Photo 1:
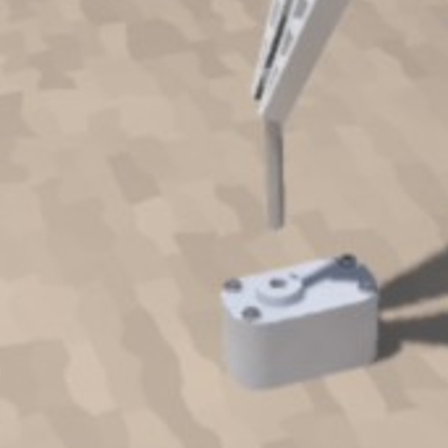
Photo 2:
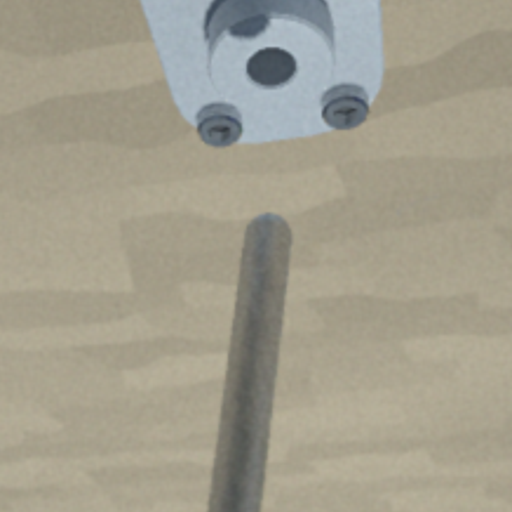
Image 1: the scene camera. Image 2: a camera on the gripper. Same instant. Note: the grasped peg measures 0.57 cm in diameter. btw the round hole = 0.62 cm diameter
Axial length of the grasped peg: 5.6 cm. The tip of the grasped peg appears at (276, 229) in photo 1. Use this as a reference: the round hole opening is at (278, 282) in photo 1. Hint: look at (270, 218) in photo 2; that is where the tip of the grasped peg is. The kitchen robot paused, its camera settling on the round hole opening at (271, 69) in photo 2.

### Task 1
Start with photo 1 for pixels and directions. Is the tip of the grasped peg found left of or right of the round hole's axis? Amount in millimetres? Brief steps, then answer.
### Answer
Tip at (276, 229), round hole at (278, 282)
Gap along the axis ≈ 21.5 mm
Pushed straight in, it lands at (276, 282)
Its miss has a component of 1.5 px left
Scale that way ≈ 2.94 px/mm
Offset = 1.5 / 2.94 = 0.5 mm
=> 0.5 mm left
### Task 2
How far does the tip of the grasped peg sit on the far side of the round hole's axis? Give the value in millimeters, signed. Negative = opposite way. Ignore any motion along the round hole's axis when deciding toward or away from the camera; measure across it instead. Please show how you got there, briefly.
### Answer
Photo 1: tip at (276, 229), round hole at (278, 282)
Photo 2: tip at (270, 218), round hole at (271, 69)
Let g be the gap along the axis, d the offset away from photo 1's camera, and s the offset to the right in photo 1
s ≈ -0.5 mm
In photo 1 it looks 17.9 mm out along the axis: 0.82 g + 0.57 d = 17.9
In photo 2 it looks -0.4 mm across the axis (right is positive): -0.97 d + 0.23 s = -0.4
Solving: g = 21.6 mm, d = 0.3 mm
=> 0.3
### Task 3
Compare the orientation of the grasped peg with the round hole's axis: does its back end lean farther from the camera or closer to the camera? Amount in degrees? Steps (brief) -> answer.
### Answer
Tip at (276, 229)
30 mm back along its center line: (273, 145)
If it were straight, that would be at (275, 150)
The difference has a component of 5.6 px farther from the camera
At about 1.56 px/mm, that's 5.6 / 1.56 = 3.6 mm
Its back end leans asin(3.6 / 30) = 7° that way, so its tip points closer to the camera
=> 7° farther
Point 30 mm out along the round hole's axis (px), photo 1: (277, 207)
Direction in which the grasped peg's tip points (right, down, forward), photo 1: [0.07, 0.86, 0.50]
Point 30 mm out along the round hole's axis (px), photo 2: (275, 278)
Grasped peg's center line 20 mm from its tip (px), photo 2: (251, 369)
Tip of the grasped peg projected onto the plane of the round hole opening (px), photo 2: (267, 71)
